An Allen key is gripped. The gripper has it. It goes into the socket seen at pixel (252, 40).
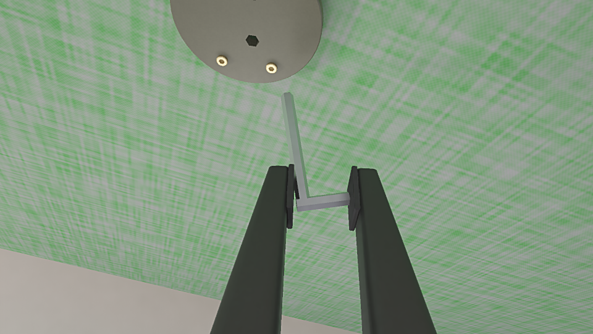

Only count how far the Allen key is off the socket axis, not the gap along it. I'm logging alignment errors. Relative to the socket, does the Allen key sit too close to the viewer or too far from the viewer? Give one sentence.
It sits too far from the viewer.
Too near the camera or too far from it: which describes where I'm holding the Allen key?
Too far from it.
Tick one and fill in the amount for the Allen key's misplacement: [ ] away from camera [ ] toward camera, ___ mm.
Away from camera, 9.5 mm
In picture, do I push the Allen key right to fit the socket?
No
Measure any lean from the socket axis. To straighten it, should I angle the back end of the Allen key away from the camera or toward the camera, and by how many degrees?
Toward the camera, 10 degrees
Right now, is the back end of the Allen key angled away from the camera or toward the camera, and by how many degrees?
Away from the camera, 10 degrees
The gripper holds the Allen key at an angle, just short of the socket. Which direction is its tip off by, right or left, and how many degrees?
Left, 19 degrees
